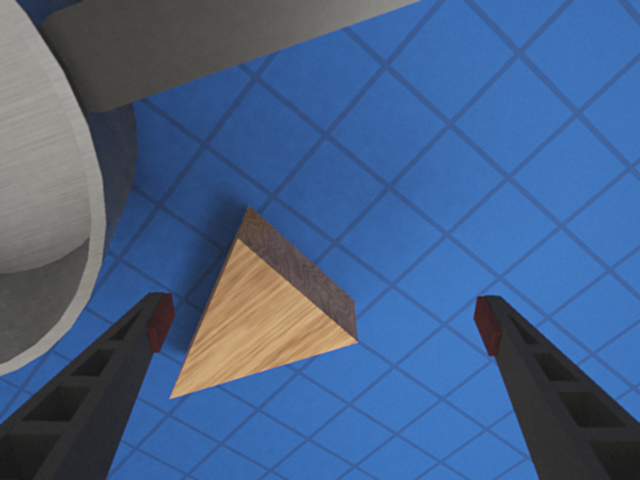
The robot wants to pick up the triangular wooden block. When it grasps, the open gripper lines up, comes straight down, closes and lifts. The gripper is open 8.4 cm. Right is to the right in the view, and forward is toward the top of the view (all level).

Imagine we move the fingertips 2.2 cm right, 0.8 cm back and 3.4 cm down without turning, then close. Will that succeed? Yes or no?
No

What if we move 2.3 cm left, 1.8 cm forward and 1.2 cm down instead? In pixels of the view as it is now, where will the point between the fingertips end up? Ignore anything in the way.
(244, 227)

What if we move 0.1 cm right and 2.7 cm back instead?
(328, 378)
